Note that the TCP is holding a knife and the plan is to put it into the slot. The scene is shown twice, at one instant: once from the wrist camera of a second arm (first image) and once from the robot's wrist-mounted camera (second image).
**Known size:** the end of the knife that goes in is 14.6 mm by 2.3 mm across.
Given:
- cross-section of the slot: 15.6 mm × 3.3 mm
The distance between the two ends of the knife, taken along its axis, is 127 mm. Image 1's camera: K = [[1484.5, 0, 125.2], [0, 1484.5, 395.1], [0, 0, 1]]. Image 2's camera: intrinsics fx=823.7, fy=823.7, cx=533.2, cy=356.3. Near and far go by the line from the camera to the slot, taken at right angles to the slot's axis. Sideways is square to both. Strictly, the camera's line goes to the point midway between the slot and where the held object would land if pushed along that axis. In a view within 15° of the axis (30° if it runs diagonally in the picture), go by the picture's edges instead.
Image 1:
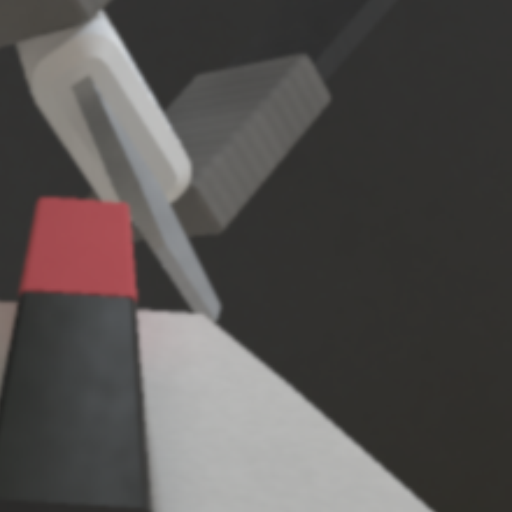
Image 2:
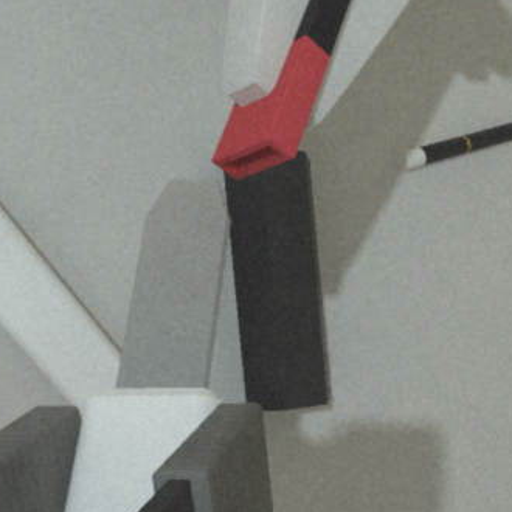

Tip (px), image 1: (185, 286)
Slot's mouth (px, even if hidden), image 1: (76, 321)
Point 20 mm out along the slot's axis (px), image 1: (80, 258)
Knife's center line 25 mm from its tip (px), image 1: (140, 188)
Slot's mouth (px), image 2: (251, 160)
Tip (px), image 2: (194, 181)
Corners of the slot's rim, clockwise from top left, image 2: (222, 165), (269, 145), (282, 155), (235, 174)
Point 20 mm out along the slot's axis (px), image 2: (219, 244)
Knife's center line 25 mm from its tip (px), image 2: (175, 301)
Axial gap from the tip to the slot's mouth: 11.6 mm
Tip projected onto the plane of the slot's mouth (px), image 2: (214, 132)
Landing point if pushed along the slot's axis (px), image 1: (193, 325)
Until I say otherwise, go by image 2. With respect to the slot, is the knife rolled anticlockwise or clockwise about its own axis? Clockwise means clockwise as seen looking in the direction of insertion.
Clockwise
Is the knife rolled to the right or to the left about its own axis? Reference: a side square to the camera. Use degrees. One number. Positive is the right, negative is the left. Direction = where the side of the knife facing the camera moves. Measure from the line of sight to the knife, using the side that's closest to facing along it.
-24.2
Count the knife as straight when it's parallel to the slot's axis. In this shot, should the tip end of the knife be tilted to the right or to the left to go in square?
It should be tilted to the right.
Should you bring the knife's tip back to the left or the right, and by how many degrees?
The right, 10.6°
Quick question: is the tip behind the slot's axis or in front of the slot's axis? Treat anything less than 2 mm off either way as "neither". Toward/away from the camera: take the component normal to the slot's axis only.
In front
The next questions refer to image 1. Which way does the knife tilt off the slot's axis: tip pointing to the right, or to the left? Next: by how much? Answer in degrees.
7.0 degrees right
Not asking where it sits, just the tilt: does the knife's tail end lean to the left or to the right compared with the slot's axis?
Left
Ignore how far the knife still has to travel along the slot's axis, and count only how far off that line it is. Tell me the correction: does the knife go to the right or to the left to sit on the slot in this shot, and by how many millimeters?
To the left, 9.0 millimeters
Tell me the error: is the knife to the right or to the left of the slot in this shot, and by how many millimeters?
To the right, 9.0 millimeters
